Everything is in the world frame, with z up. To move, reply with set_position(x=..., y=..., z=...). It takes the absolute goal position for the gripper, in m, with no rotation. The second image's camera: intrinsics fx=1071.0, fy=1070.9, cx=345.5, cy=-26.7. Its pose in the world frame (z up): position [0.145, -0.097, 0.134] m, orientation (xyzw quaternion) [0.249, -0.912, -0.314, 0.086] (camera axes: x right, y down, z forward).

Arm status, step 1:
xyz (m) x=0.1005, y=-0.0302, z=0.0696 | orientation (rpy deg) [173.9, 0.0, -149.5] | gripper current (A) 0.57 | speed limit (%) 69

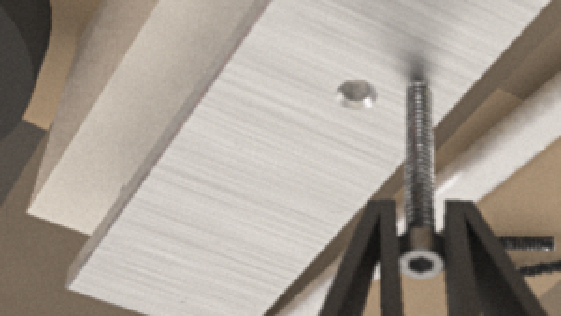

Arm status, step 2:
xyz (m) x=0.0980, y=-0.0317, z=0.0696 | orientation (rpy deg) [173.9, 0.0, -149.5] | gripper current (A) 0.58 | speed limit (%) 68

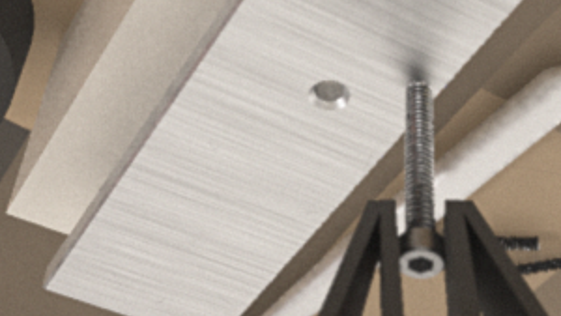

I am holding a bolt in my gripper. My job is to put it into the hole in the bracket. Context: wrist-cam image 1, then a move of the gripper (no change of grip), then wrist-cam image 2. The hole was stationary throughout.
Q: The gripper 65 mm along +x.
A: set_position(x=0.1630, y=-0.0317, z=0.0696)
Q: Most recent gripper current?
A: 0.58 A
